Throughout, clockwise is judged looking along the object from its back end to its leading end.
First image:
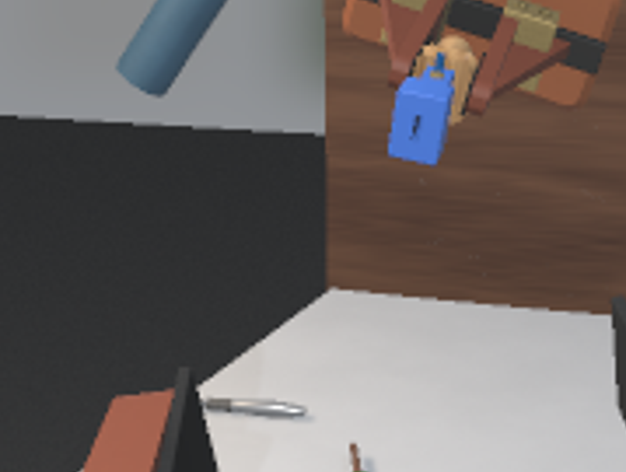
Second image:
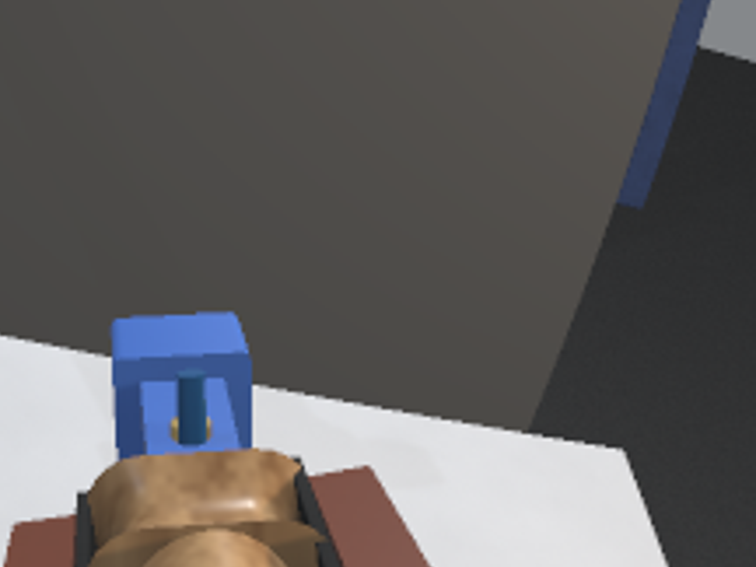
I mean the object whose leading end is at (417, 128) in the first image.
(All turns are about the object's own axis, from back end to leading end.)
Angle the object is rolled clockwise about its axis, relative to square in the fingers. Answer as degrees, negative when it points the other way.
7
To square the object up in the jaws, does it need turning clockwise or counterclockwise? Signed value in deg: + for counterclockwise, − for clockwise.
7
